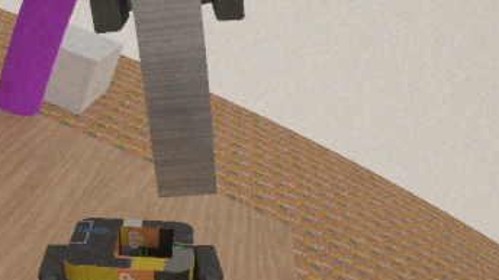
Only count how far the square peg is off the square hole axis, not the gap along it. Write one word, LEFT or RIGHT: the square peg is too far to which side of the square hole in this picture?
RIGHT

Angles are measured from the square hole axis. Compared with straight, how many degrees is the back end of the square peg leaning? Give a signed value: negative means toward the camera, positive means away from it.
-3°

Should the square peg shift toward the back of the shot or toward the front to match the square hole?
Toward the front

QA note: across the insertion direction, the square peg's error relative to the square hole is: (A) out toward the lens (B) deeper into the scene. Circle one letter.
B

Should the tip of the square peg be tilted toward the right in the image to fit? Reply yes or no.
no

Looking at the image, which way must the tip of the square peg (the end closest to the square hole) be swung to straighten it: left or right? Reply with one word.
left

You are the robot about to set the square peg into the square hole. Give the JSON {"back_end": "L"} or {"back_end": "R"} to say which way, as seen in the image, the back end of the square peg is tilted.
{"back_end": "L"}
